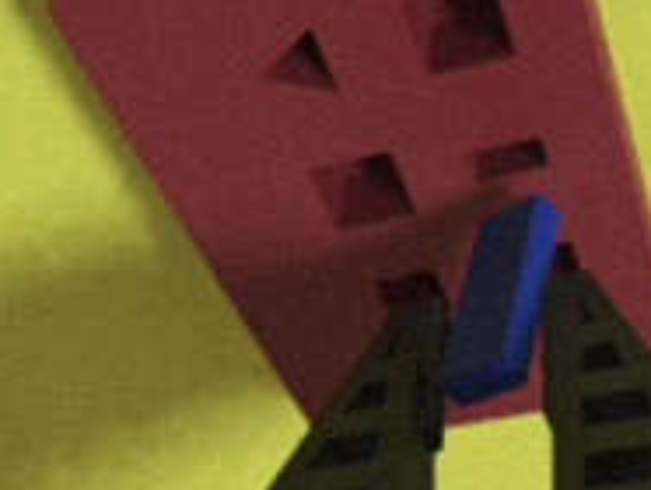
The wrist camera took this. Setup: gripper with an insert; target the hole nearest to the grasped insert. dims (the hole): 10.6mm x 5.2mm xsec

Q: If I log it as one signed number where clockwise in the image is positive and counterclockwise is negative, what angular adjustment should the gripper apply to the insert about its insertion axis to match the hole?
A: 23°
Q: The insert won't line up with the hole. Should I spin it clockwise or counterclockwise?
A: Spin it 23° clockwise.
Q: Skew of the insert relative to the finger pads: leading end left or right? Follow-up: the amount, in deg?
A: right, 9°
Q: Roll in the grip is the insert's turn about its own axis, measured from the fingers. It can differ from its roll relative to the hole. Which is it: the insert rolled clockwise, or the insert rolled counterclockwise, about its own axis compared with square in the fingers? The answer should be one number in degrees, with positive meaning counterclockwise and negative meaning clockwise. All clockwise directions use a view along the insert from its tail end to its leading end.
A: 23
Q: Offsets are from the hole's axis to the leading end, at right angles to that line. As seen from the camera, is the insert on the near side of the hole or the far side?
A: far
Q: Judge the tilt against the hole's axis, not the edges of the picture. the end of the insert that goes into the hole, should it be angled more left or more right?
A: left
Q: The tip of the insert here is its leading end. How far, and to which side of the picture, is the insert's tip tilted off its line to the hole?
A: 11° to the right
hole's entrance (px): [506, 160]
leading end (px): [519, 218]
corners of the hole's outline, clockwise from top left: [462, 154], [540, 136], [549, 165], [473, 182]
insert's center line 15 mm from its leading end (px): [499, 302]
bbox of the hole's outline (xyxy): [462, 136, 549, 182]
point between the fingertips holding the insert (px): [495, 298]
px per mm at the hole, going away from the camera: 5.7
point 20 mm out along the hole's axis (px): [509, 268]
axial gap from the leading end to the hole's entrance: 7 mm
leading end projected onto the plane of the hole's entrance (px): [518, 185]
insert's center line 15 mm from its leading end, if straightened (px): [522, 303]
